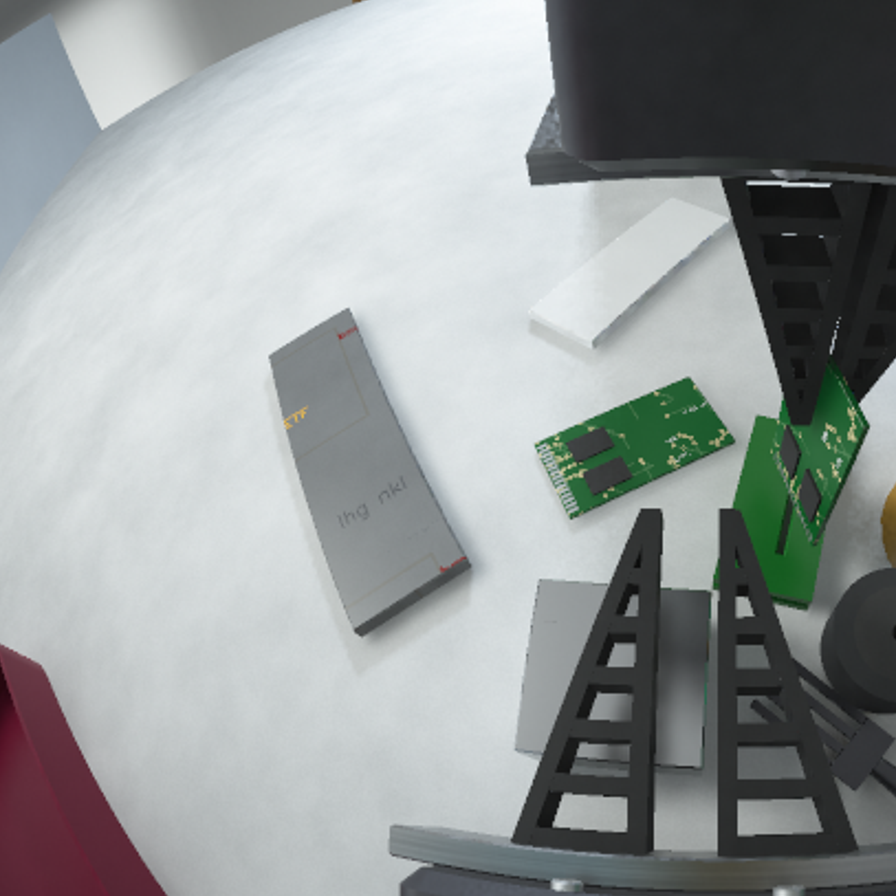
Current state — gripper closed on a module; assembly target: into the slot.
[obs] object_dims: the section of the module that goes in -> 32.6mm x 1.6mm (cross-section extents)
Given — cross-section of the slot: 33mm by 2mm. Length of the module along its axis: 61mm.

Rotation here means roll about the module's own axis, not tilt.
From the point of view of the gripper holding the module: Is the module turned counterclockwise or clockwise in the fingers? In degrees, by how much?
Counterclockwise, 16°

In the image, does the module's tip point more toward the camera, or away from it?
Away

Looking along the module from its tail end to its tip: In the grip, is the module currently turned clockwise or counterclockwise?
Counterclockwise

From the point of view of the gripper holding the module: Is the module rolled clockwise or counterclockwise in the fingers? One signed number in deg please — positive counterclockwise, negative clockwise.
16
